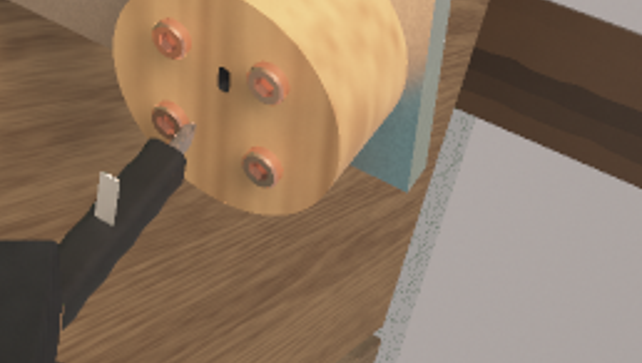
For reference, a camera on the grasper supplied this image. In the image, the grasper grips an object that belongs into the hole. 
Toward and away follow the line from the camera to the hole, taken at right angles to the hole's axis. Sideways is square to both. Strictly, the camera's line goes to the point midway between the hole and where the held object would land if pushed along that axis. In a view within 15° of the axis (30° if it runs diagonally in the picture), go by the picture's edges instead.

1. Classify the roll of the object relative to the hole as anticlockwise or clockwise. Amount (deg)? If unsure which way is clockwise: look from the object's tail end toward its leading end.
Hard to tell from this view: somewhere between 31° clockwise and 3° anticlockwise. I'd look again from closer, or from another side.
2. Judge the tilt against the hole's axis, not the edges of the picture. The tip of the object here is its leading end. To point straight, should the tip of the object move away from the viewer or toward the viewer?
toward
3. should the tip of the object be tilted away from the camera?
no
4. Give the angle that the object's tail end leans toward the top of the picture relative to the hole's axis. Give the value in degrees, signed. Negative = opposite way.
-4
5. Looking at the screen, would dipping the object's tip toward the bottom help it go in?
Yes
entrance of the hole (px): x=223, y=79
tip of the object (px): x=192, y=128
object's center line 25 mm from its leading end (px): x=84, y=258
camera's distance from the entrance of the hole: 16.3 cm
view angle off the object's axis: 48°
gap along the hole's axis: 9 mm
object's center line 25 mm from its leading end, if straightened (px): x=68, y=253
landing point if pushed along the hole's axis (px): x=231, y=90
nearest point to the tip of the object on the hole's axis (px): x=185, y=118
